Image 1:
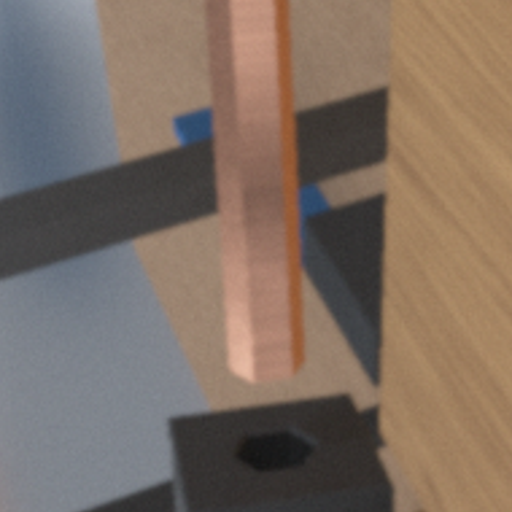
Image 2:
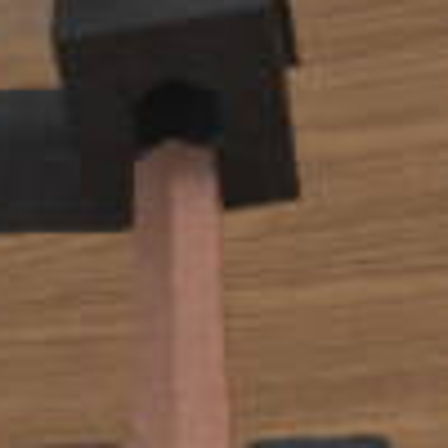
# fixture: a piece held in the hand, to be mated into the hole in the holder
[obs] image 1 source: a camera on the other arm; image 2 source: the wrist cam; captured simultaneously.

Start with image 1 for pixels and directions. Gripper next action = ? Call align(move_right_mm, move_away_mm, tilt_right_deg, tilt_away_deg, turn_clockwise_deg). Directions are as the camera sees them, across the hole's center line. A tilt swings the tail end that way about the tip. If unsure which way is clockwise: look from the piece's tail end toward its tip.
align(0.2, 0.1, 0, 0, 0)
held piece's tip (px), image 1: (267, 365)
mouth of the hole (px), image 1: (274, 448)
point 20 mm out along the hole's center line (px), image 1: (264, 284)
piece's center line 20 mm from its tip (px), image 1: (257, 190)
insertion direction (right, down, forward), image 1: [0.05, 0.93, 0.37]
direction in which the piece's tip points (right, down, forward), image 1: [0.04, 0.93, 0.36]
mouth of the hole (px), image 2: (177, 121)
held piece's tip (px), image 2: (177, 176)
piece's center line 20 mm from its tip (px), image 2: (181, 303)
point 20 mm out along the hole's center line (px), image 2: (180, 235)
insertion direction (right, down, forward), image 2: [-0.03, -0.41, 0.91]
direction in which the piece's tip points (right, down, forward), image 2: [-0.04, -0.41, 0.91]
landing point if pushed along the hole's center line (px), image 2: (176, 119)
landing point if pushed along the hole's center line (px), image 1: (273, 449)
